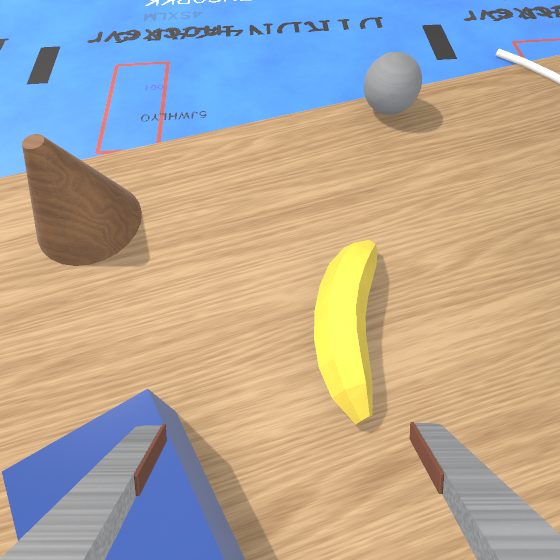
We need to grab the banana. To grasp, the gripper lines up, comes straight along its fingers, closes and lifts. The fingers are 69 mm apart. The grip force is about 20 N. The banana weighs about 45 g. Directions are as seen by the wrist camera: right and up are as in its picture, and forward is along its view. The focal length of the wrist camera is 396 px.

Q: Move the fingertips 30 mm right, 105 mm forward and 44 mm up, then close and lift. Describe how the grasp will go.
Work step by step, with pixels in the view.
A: Open fingertips: (276, 279) and (402, 277)
Their height above the table: 31 mm
Way in: clear.
Between the pads: nothing. They close 6 mm short of it.
Answer: The fingers miss it, and close on air.
